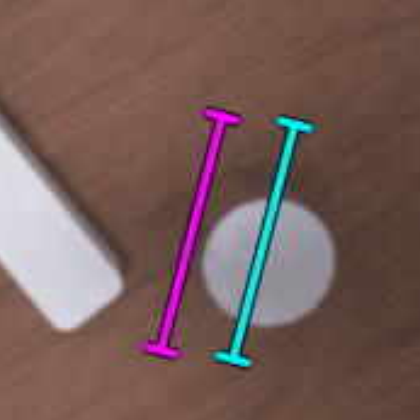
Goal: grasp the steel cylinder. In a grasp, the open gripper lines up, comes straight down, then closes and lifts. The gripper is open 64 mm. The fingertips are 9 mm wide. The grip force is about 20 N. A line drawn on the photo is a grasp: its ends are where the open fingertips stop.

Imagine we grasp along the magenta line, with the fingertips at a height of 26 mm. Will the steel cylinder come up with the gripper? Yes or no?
No
